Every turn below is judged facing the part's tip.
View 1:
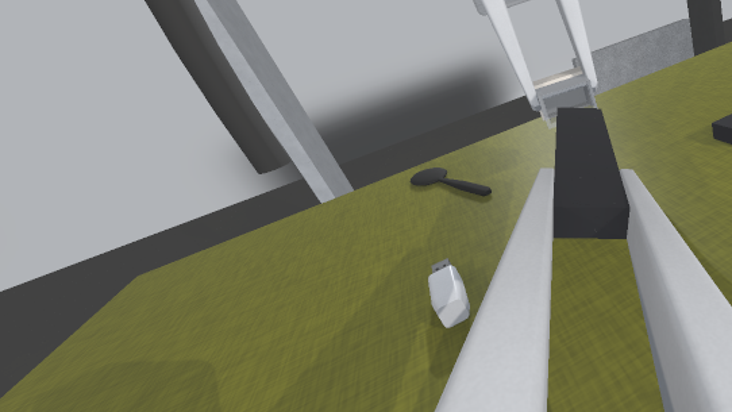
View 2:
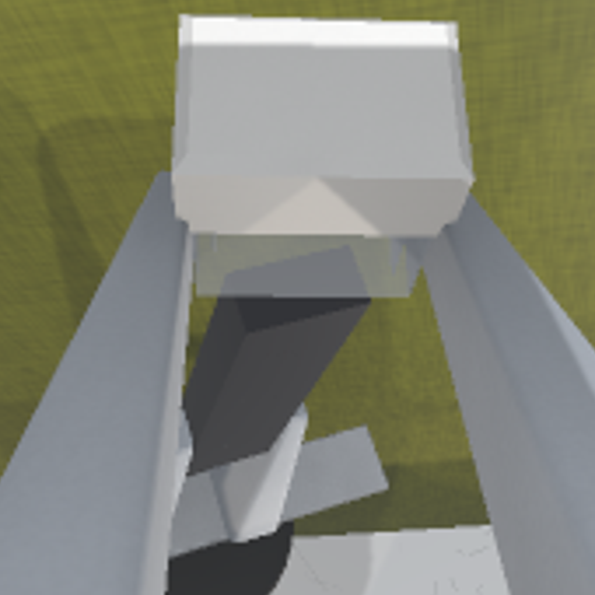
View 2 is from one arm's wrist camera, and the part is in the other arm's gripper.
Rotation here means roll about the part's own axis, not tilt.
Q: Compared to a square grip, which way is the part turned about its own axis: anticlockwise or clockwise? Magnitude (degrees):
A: 0°

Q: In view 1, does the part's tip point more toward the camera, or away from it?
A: Away
